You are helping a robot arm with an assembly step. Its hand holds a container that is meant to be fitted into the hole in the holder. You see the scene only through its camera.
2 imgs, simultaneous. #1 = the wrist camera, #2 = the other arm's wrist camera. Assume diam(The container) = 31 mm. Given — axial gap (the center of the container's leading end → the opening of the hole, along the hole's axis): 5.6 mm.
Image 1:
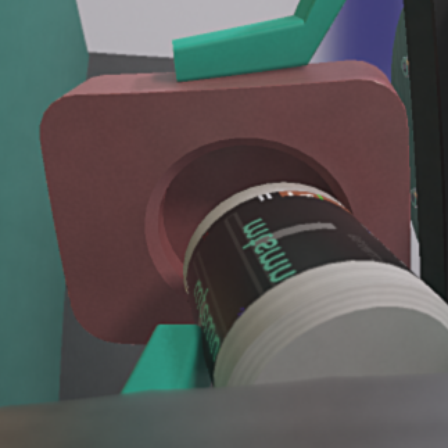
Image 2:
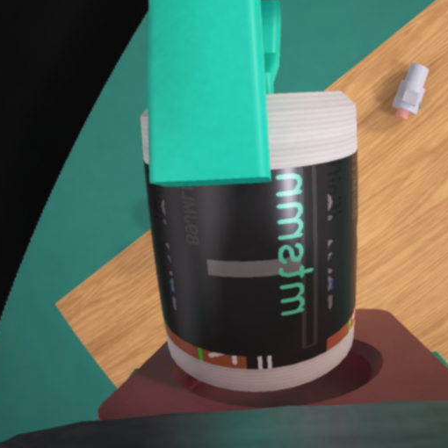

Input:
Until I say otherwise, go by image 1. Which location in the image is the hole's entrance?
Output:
(248, 236)

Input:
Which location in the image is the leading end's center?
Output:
(272, 262)

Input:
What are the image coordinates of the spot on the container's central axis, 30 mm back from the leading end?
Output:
(328, 354)

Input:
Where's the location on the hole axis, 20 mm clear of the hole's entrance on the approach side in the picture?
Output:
(238, 293)

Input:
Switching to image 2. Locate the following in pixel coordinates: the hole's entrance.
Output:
(278, 361)

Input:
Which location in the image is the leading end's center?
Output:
(260, 341)

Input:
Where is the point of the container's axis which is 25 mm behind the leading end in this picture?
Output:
(253, 202)

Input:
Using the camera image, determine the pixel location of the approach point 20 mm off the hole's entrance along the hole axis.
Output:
(273, 256)

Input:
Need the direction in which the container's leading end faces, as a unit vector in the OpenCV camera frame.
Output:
[0.05, 0.99, 0.09]

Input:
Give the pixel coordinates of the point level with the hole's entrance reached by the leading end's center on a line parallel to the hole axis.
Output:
(262, 370)

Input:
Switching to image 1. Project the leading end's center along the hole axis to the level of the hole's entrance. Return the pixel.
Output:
(273, 247)

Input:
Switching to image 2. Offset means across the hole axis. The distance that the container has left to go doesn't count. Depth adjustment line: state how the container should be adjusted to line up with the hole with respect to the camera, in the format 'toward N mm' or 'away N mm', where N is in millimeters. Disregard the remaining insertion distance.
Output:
away 4.1 mm

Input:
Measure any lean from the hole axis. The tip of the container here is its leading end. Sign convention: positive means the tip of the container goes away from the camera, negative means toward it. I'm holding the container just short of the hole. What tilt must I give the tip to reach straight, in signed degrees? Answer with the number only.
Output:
-17

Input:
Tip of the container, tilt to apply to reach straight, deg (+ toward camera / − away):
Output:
17°

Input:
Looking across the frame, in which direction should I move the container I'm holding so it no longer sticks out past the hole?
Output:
To the right.

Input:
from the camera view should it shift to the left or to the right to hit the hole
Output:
to the right

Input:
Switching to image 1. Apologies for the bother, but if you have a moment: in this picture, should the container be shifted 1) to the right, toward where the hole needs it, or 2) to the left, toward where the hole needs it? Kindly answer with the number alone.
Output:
2
